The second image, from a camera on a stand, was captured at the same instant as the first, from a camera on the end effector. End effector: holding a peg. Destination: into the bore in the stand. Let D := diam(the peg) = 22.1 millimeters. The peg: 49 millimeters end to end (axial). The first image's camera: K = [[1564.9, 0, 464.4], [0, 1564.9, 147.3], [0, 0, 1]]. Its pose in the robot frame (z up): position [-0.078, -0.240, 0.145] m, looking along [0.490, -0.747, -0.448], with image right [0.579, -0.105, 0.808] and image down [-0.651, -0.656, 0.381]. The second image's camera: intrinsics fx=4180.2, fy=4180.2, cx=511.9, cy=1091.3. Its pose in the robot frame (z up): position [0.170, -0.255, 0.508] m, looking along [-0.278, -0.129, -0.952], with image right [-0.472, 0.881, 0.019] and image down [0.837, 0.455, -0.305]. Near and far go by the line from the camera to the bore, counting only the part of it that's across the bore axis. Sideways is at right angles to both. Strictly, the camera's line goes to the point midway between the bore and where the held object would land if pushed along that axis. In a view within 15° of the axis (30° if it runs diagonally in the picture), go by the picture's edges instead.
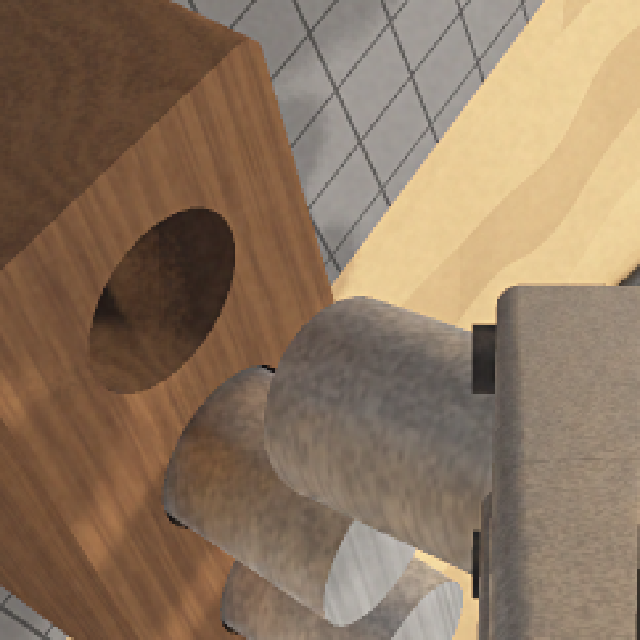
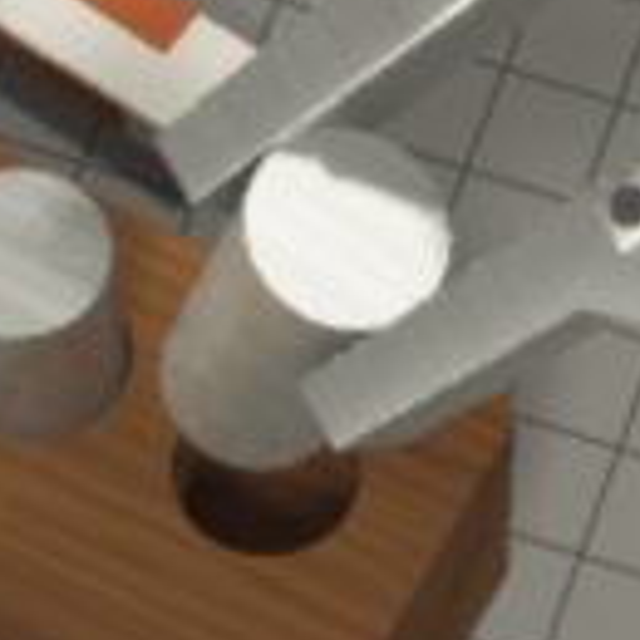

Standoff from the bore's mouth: 25.3 mm
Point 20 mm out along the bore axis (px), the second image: (259, 394)

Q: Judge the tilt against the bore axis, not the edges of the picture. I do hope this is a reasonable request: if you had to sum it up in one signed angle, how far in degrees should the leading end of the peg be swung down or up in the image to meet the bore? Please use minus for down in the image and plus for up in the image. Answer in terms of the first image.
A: +6°
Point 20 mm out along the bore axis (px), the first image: (298, 379)
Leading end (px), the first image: (341, 396)
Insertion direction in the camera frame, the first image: [-0.81, -0.38, 0.45]
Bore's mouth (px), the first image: (165, 301)
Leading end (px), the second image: (253, 378)
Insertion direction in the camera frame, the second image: [-0.02, 0.31, 0.95]
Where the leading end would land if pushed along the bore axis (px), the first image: (171, 296)
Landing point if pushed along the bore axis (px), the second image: (261, 475)
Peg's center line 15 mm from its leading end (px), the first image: (444, 438)
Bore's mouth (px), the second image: (266, 469)

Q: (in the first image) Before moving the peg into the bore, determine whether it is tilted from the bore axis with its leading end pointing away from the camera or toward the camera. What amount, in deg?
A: Away, 15°

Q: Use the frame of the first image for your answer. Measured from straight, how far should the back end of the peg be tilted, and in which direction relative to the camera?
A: 15°, away from the camera
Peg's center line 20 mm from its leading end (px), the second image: (290, 320)

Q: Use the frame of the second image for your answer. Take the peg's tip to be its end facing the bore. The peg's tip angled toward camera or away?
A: away

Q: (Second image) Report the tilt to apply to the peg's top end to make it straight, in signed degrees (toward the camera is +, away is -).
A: -9°

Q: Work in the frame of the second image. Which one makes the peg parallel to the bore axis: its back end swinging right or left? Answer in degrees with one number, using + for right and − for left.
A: -13

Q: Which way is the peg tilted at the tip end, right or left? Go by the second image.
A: Left
